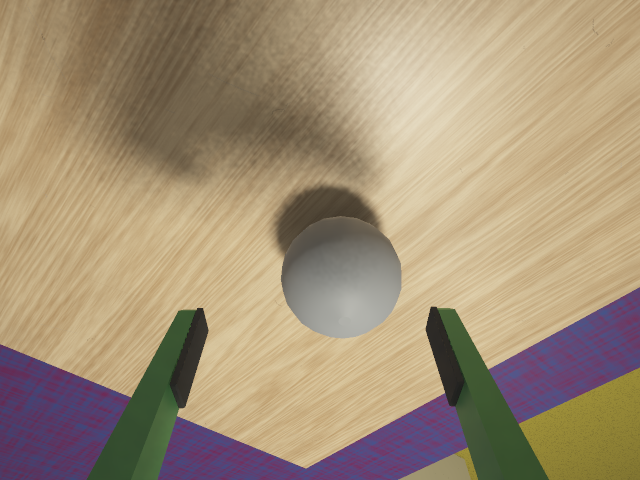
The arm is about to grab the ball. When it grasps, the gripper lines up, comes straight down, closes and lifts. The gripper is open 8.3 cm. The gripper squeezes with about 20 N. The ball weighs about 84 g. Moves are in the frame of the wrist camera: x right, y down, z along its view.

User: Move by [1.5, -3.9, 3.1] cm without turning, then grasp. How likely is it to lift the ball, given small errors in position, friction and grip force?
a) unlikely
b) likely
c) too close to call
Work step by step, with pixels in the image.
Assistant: Open fingertips: [259, 218] and [440, 218]
Their height above the table: 4.0 cm
Way in: clear.
Between the pads: nothing. They close 0.4 cm to the side of it.
Answer: a

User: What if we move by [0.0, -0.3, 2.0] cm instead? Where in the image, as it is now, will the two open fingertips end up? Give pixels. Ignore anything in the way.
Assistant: [220, 303] and [414, 302]

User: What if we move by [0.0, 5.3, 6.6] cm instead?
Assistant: [242, 389] and [393, 388]

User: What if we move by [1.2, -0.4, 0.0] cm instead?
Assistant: [237, 307] and [458, 306]
